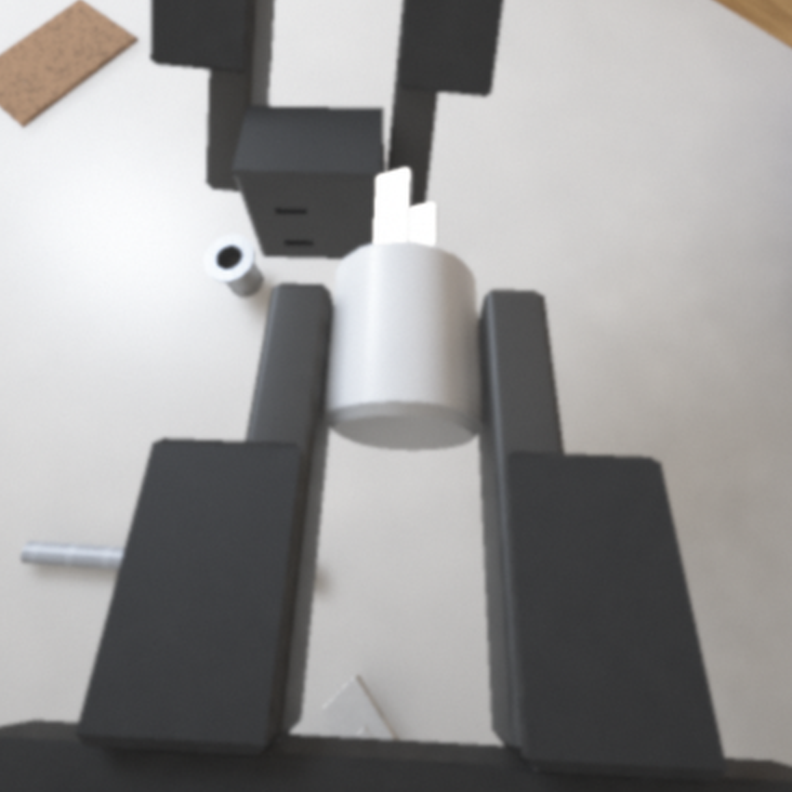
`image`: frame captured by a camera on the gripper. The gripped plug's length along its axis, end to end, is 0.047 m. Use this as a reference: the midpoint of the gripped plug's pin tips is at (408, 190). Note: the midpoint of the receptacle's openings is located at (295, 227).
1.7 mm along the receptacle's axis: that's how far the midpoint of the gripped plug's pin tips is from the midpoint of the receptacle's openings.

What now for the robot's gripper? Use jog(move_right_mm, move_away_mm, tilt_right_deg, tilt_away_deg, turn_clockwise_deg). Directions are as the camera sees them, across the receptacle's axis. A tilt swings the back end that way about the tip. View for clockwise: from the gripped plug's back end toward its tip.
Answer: jog(-23.2, 19.9, -1, -2, 26)
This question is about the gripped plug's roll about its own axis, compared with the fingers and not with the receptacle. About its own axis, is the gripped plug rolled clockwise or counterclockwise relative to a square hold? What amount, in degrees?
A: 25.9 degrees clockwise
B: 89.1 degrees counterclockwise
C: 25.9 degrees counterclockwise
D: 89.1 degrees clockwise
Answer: C
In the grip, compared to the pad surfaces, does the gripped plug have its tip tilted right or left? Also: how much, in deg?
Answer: 0.5 degrees left
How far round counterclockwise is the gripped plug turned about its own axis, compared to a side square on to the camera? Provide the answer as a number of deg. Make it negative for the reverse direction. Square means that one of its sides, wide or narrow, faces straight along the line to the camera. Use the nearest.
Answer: +25.7
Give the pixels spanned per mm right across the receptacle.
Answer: 4.4
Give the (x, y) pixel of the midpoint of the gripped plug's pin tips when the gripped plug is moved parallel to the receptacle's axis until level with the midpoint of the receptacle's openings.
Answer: (408, 184)
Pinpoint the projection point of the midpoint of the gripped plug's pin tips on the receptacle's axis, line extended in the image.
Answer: (294, 233)
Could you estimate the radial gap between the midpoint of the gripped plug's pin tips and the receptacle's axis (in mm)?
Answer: 31
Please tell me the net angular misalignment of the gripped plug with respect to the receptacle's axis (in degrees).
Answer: 2.5
